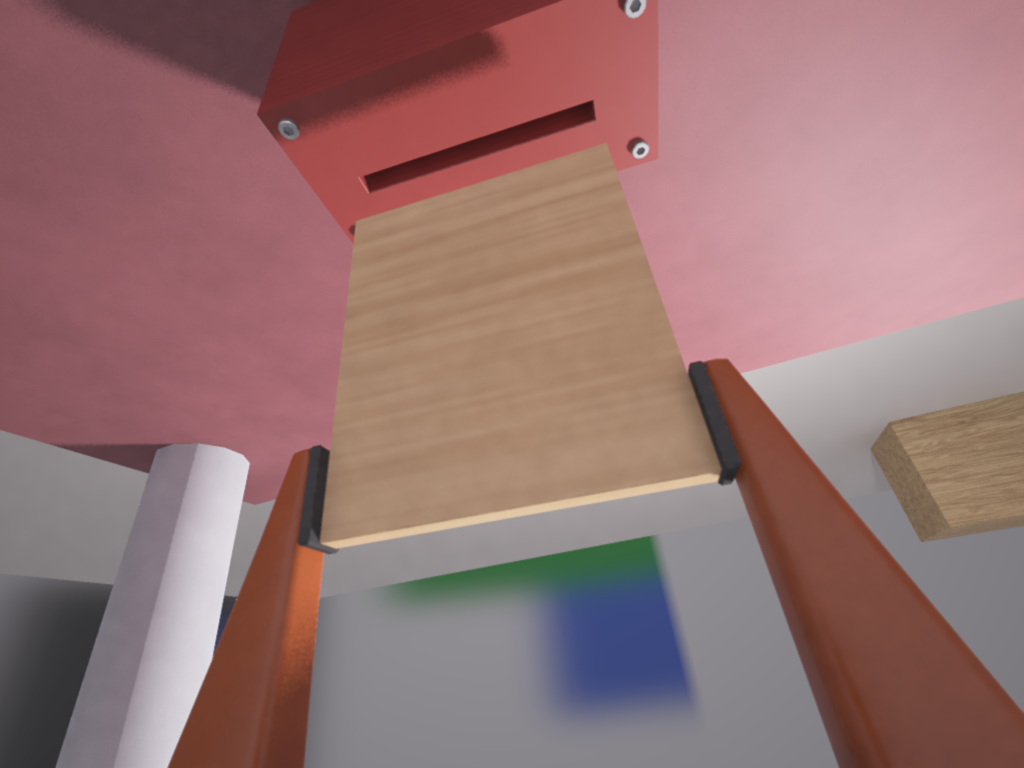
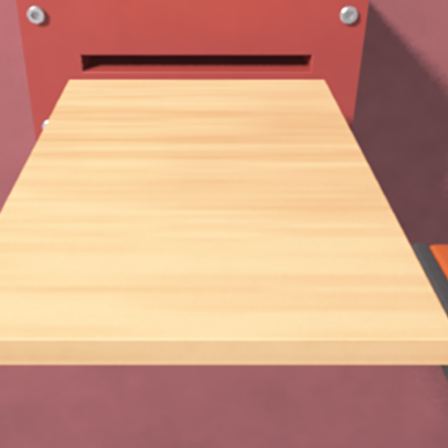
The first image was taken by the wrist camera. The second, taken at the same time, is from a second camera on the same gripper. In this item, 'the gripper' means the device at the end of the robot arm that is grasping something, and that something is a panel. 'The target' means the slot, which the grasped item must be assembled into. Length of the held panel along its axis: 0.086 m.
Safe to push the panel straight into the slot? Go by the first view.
Yes. It's lined up and straight, so slide it straight in.
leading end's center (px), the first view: [478, 191]
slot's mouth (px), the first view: [473, 149]
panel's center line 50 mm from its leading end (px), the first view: [492, 342]
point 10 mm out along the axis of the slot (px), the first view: [475, 170]
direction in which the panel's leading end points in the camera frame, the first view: [-0.10, -0.85, 0.52]
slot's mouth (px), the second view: [196, 63]
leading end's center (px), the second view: [196, 88]
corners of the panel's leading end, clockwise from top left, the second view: [69, 79], [324, 79], [322, 96], [71, 96]
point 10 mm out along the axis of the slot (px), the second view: [196, 76]
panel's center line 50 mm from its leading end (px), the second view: [196, 194]
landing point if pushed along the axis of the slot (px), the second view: [196, 62]
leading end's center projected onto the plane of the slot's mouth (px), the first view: [474, 150]
